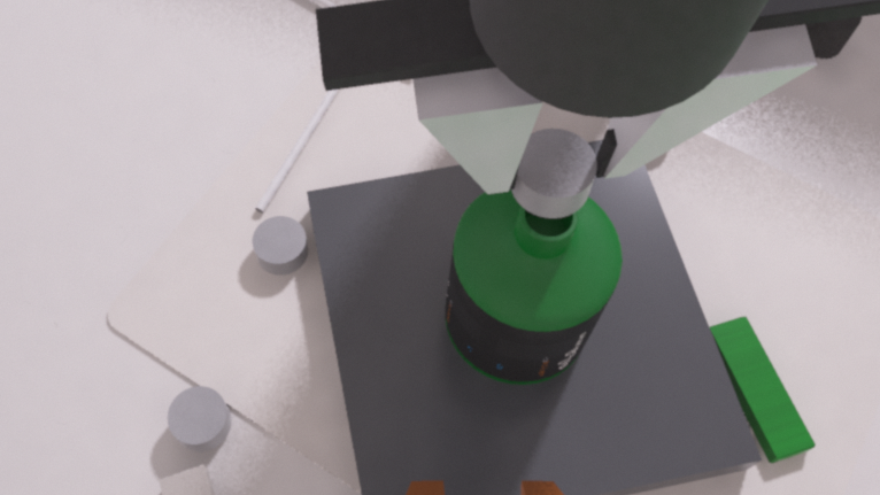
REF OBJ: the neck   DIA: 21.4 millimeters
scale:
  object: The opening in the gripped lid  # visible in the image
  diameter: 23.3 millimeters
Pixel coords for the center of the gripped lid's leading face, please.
[550, 184]
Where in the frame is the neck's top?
[548, 215]
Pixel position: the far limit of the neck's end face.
[556, 192]
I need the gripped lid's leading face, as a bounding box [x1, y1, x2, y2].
[510, 151, 589, 218]
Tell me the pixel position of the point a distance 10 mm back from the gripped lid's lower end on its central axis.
[554, 168]
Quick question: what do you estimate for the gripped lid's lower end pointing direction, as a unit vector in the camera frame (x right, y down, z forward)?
[0.03, 0.47, 0.88]
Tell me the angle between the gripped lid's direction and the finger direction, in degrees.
11.1 degrees
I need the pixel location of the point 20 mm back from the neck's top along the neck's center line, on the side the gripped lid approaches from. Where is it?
[558, 187]
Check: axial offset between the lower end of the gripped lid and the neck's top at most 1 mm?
No
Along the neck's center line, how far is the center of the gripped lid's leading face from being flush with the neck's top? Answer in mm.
29.2 mm
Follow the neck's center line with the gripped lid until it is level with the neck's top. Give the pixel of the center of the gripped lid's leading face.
[537, 225]
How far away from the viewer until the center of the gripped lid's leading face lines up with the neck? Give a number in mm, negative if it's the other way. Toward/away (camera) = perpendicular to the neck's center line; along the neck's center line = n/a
+5.5
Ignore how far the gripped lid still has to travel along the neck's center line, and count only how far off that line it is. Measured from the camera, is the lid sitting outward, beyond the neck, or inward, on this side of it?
Inward
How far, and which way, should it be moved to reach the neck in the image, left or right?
2.8 mm right
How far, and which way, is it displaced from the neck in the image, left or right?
2.8 mm left
